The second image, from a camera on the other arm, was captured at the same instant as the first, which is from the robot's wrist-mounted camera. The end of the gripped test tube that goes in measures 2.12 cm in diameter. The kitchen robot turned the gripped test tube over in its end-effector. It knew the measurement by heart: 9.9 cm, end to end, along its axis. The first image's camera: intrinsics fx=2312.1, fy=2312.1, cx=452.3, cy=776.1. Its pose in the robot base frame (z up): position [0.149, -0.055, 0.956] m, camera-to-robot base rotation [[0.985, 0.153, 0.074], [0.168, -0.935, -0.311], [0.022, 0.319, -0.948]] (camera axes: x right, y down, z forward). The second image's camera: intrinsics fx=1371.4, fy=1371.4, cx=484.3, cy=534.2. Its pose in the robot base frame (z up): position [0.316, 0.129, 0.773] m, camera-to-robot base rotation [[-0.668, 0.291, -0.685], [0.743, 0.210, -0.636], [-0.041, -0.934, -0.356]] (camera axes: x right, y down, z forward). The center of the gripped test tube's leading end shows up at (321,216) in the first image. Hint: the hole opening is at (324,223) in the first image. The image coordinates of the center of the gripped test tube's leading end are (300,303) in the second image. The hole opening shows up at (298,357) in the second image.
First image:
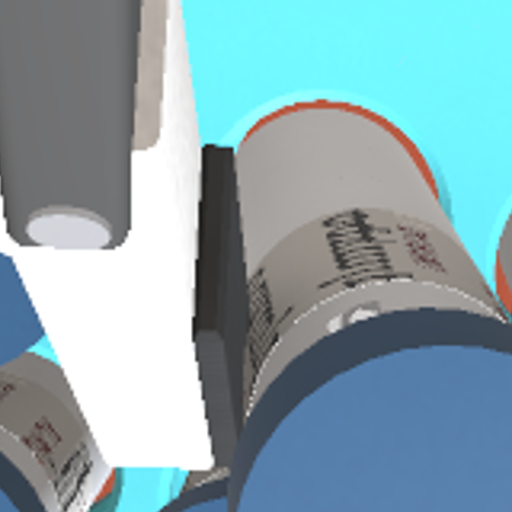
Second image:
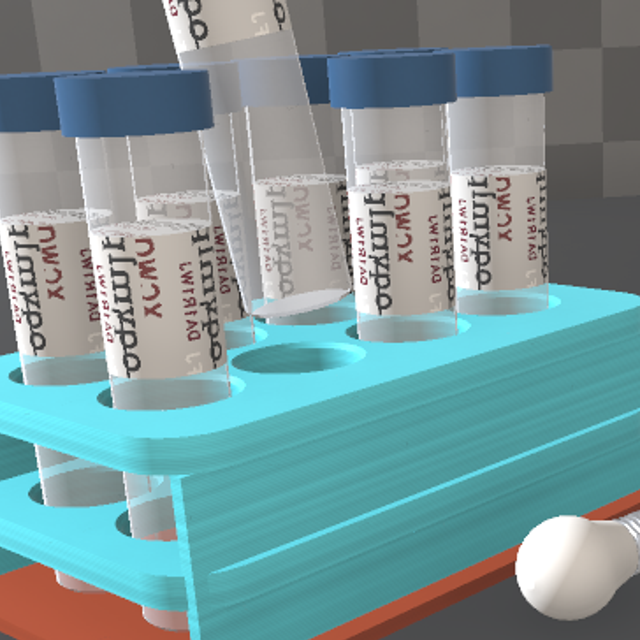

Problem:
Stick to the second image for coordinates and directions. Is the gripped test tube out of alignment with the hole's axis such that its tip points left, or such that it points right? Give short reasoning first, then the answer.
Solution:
Tip at (300,303)
50 mm back along its center line: (232,34)
If it were straight, that would be at (275,29)
The difference has a component of 43.1 px left
At about 5.58 px/mm, that's 43.1 / 5.58 = 7.7 mm
Its tail end leans asin(7.7 / 50) = 9° that way, so its tip points right
=> right
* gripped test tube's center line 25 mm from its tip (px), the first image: (342,273)
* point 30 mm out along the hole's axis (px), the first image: (314,253)
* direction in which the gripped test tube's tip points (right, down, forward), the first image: [-0.13, -0.42, 0.90]
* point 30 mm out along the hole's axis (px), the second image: (284,202)
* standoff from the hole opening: 10.9 mm
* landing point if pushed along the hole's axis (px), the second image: (305,358)
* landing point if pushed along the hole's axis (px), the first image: (324,206)

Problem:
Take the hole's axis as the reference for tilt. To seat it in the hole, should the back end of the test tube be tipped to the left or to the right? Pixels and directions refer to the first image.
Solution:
left

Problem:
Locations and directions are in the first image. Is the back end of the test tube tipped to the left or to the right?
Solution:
right
